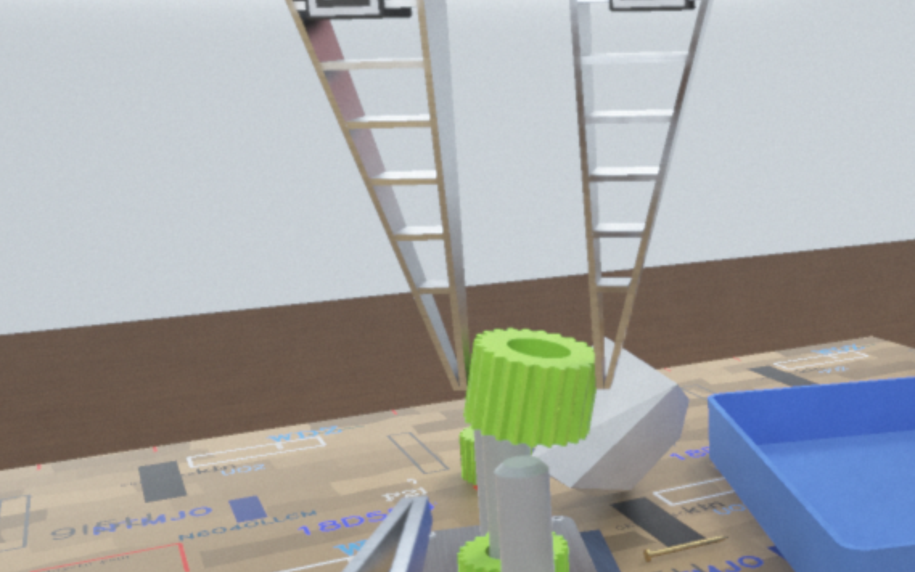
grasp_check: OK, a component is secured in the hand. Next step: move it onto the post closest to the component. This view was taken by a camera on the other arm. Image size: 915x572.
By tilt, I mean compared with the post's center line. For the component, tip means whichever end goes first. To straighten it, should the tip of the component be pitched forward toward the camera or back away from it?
The tip should be pitched forward toward the camera.

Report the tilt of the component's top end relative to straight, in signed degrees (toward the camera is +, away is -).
+4°

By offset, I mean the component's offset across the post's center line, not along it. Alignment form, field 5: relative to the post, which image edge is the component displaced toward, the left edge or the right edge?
Right edge

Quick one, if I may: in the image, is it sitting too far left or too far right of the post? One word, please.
right

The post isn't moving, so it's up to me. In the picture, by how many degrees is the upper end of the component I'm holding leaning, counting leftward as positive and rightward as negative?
-12°

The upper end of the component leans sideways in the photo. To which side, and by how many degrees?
Right, 12°

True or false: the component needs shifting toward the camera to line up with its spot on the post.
True
